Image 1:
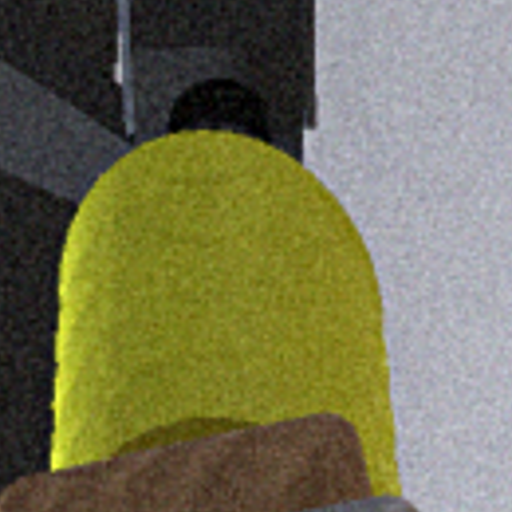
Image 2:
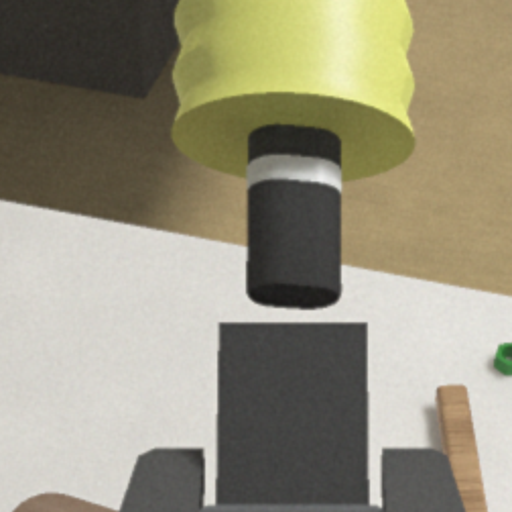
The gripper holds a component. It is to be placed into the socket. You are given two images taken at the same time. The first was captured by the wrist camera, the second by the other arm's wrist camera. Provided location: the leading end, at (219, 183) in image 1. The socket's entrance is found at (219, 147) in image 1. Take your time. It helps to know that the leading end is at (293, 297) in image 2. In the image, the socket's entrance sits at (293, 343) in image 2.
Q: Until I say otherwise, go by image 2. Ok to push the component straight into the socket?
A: No. Turn the component 11° clockwise, as seen from its rear end. Then push it straight in.
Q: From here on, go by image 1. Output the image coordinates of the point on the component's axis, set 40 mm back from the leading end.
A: (227, 498)
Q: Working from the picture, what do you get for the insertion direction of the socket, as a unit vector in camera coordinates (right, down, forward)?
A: [-0.02, -0.67, 0.74]
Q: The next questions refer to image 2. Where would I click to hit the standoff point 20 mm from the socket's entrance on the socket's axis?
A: (293, 172)
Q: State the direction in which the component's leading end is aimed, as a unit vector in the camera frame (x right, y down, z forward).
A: [0.00, 0.96, -0.28]
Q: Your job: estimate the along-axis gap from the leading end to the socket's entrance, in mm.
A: 5.3 mm
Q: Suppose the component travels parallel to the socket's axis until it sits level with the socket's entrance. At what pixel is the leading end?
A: (293, 343)
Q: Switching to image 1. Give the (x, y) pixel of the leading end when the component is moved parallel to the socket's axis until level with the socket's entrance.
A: (218, 148)
